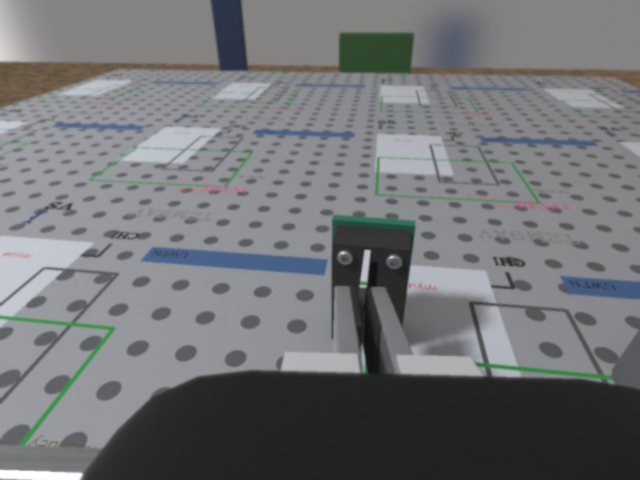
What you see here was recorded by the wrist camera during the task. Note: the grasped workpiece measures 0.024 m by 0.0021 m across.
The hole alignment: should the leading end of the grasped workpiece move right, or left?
right
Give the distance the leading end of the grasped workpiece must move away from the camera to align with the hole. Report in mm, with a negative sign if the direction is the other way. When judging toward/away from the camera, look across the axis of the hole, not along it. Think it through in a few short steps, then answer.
Leading end at (365, 276), hole at (372, 286)
Gap along the axis ≈ 10.6 mm
Pushed straight in, it lands at (367, 260)
Its miss has a component of 25.6 px closer to the camera
Scale that way ≈ 1.97 px/mm
Offset = 25.6 / 1.97 = 13.0 mm
Final answer: 13.0
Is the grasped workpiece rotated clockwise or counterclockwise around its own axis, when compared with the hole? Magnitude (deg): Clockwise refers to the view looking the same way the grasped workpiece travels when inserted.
clockwise, 1 deg
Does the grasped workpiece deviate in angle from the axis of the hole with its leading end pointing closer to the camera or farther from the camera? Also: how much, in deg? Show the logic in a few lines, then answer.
If it were straight, the grasped workpiece would be seen about 37° from end-on
It's seen about 37° from end-on
Its back end leans 37 - 37 = 0°
Final answer: 0 deg
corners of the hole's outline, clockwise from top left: (369, 261), (378, 262), (374, 309), (366, 309)
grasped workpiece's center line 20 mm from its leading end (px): (361, 311)
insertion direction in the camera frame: [0.17, -0.53, 0.83]
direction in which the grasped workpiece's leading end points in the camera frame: [0.17, -0.53, 0.83]
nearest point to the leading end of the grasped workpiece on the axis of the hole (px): (370, 303)
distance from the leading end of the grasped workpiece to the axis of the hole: 13.4 mm
